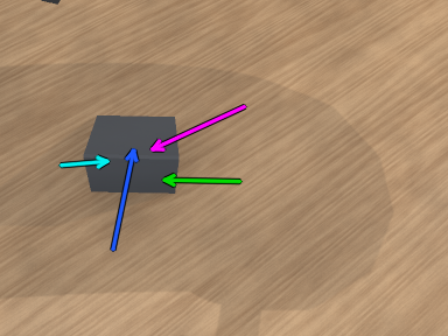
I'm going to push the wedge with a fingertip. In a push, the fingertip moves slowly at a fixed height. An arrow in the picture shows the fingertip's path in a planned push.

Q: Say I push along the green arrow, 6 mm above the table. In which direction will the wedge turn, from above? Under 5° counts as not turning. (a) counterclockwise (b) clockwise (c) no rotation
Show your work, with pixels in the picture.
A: The push goes from (239, 181) to (164, 180).
In the picture, it goes mostly left.
The center of mass is at (133, 153). Projected to the push's height, it's at (134, 160).
The push's line passes below the center of mass.
Pushing left, below the center of mass, turns it clockwise.
Answer: b
